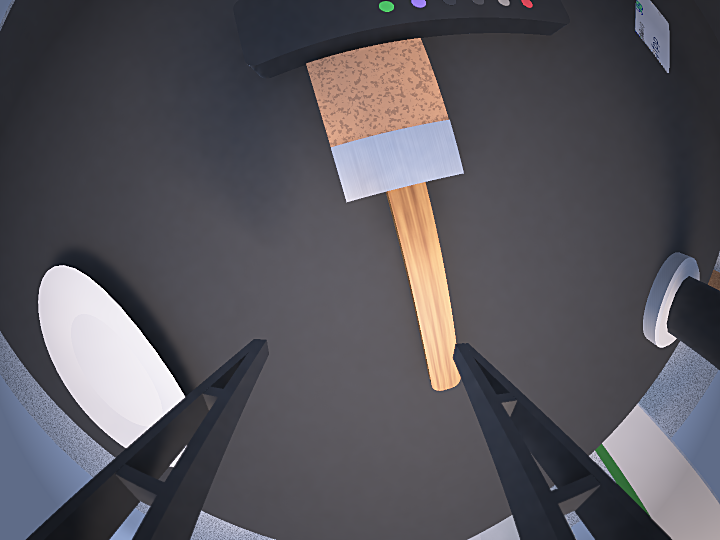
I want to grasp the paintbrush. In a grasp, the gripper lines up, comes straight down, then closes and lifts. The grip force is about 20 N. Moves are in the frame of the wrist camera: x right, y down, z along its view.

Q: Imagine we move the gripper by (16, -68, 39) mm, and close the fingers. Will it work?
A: Yes

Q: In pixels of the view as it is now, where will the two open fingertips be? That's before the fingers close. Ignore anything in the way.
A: (329, 179) and (457, 184)

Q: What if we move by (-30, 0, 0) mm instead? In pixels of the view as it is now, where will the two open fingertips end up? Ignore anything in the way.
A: (194, 340) and (365, 353)

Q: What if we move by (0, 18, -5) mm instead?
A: (267, 400) and (454, 404)
